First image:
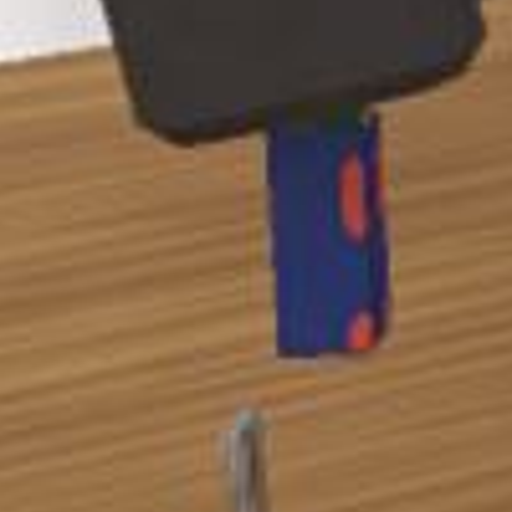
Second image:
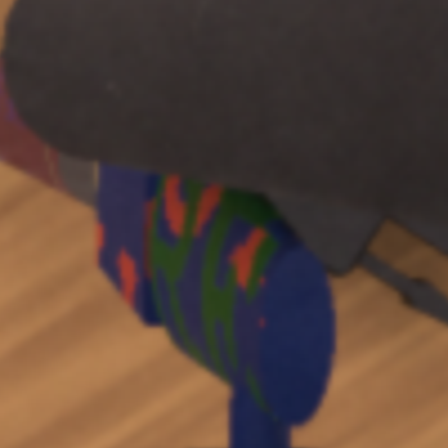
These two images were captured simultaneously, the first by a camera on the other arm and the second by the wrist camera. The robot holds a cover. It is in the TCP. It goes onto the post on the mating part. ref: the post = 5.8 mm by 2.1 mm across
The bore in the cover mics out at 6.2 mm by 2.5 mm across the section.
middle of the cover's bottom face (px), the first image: (336, 343)
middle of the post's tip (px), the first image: (242, 419)
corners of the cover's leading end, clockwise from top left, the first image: (300, 332), (393, 327), (373, 355), (276, 360)
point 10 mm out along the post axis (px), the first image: (230, 280)
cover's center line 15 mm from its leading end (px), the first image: (323, 129)
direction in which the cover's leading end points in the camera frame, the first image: [0.04, 1.00, 0.09]
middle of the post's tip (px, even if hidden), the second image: (227, 177)
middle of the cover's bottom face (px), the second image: (145, 192)
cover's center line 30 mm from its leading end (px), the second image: (262, 304)
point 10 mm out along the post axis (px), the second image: (265, 189)
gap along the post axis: 5 mm
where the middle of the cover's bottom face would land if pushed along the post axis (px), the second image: (130, 186)
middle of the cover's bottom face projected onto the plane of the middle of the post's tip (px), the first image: (341, 411)
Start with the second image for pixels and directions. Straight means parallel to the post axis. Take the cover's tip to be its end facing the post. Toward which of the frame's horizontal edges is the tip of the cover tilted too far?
Toward the top edge
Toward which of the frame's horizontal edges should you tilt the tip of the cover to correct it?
Toward the bottom edge
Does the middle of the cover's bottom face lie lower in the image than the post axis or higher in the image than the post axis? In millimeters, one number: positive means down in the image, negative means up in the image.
+1
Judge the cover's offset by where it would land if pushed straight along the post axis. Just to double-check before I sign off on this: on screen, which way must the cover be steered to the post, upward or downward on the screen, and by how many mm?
Upward, 1 mm
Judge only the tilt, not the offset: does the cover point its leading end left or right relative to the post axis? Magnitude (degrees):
left, 0.1°
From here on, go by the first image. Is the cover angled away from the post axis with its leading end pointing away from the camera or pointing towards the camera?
towards
